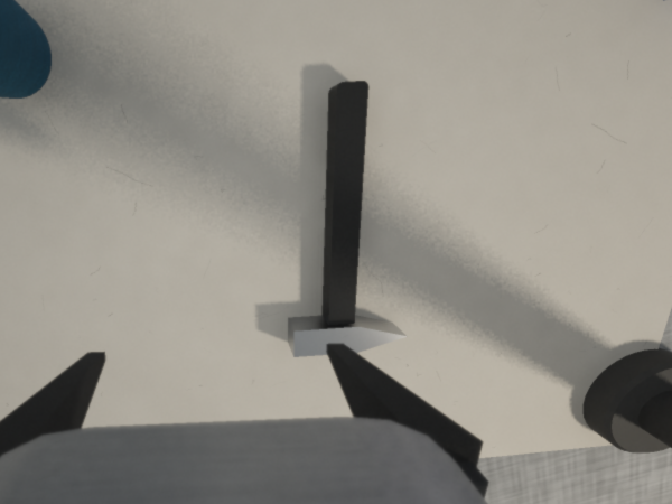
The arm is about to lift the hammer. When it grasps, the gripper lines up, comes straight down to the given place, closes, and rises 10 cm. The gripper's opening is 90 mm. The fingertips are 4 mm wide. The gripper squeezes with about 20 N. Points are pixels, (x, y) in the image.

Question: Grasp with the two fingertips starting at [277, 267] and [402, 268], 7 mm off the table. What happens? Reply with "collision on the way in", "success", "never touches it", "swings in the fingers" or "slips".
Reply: success
